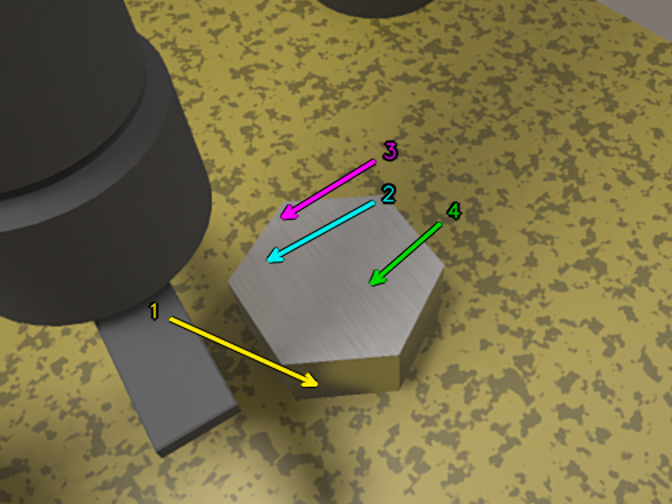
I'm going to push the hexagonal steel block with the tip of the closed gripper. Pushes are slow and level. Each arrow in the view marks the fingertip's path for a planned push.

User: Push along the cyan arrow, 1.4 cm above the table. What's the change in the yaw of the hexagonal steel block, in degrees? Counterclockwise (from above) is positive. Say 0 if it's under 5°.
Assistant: 24
